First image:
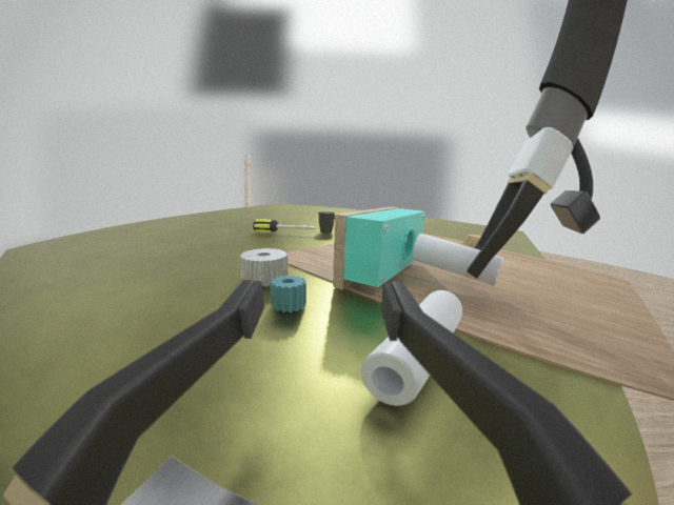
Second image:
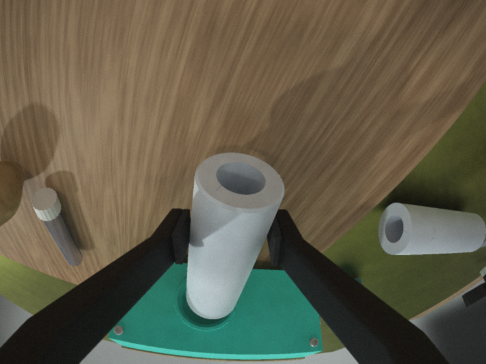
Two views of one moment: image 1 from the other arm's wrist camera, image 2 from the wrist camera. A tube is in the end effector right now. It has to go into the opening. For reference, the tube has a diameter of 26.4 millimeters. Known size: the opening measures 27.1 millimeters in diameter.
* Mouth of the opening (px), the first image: (410, 245)
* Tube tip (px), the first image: (417, 247)
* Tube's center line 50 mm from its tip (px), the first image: (467, 262)
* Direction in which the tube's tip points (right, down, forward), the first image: [-0.80, -0.27, 0.54]
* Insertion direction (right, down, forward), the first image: [-0.83, -0.16, 0.53]
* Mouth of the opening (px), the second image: (205, 300)
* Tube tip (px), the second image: (211, 295)
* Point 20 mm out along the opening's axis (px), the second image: (206, 288)
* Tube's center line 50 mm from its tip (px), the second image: (225, 240)
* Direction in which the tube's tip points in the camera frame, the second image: [-0.20, 0.75, 0.63]
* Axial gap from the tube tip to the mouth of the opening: 8.8 mm
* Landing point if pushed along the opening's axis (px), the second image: (210, 300)
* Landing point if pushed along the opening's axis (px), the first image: (409, 245)
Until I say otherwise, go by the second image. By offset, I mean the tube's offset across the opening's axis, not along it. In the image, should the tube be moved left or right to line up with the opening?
Left
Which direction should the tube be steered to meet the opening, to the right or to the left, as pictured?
It should be steered to the left.
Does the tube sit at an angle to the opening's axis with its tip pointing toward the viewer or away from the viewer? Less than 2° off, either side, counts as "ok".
Toward
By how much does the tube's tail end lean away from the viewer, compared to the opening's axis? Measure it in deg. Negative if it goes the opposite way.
6
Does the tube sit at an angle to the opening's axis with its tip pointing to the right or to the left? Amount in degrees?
Left, 2°
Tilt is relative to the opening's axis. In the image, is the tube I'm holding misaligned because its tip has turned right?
No
